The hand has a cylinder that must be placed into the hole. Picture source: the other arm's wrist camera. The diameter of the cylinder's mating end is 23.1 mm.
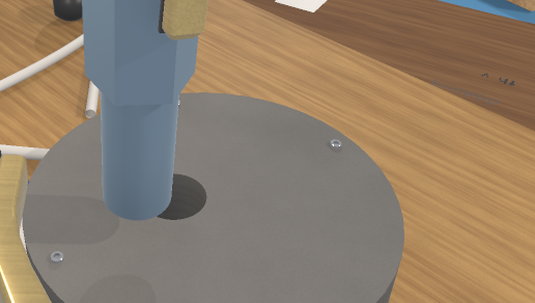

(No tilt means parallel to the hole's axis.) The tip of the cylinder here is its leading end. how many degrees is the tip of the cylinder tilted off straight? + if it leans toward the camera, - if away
-6°
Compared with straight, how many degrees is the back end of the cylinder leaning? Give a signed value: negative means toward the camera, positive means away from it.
-6°
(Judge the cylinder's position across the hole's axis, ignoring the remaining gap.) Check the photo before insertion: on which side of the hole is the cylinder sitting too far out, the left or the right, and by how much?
The left, 12.6 mm
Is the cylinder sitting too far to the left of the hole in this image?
Yes
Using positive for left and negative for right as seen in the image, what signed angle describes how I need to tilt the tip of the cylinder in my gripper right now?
-2°
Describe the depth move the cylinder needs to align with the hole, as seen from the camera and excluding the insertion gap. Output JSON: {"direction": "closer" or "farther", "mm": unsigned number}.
{"direction": "farther", "mm": 14.3}
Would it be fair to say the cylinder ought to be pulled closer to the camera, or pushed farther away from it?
pushed
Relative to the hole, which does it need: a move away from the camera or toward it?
away
